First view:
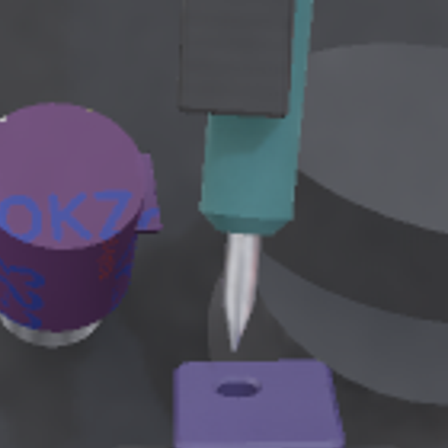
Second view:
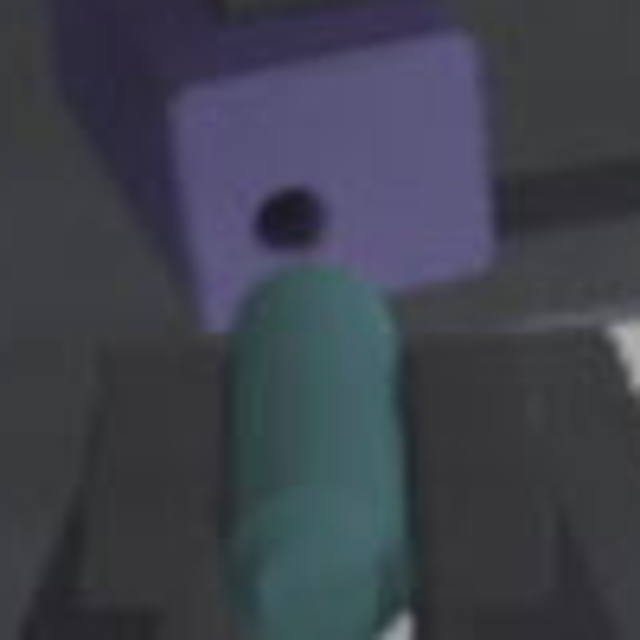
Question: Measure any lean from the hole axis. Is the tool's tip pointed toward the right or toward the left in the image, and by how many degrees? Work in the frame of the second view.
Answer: Toward the right, 15.8°

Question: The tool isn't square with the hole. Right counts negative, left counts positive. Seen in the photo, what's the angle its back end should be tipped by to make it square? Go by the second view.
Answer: -15.8°

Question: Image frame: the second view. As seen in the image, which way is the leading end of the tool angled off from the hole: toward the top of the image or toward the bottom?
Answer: bottom
